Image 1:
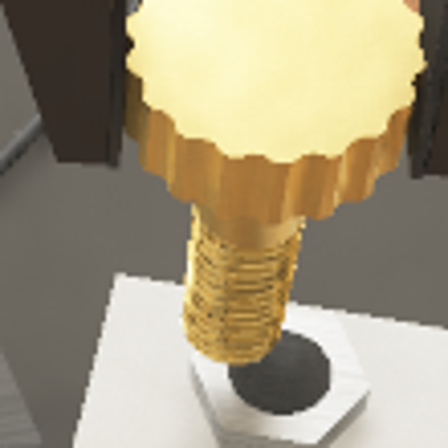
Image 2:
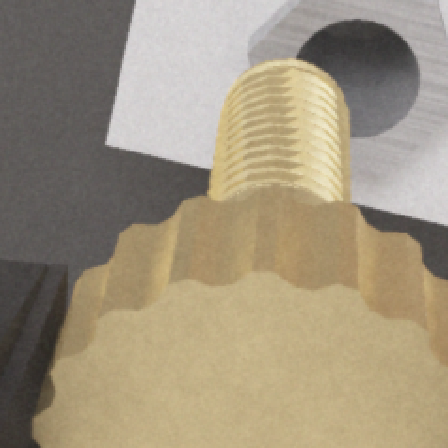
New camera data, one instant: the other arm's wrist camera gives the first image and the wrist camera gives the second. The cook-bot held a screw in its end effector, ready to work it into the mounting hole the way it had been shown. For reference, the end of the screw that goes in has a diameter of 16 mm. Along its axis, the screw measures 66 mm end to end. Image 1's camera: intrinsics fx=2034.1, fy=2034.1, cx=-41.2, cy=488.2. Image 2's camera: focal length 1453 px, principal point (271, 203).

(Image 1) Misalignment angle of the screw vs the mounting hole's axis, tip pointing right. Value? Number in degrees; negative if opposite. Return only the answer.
-1
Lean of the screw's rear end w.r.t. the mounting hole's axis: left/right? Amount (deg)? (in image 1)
Right, 1°
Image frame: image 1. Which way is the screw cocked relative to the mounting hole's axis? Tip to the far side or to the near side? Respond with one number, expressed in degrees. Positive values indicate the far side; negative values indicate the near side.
2
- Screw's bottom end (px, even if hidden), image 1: (231, 324)
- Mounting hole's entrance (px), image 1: (280, 371)
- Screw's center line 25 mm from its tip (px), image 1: (246, 230)
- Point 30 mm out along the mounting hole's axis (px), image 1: (298, 257)
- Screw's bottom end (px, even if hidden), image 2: (285, 115)
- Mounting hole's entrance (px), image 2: (355, 80)
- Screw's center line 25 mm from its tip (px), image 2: (277, 218)
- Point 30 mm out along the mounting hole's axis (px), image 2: (356, 182)
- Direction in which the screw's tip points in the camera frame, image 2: [0.04, -0.50, 0.87]
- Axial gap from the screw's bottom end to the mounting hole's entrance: 13 mm
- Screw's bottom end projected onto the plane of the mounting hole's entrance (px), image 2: (289, 75)
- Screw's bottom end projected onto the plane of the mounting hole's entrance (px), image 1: (226, 370)
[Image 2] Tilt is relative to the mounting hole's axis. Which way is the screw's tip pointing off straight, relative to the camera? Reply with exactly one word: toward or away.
toward
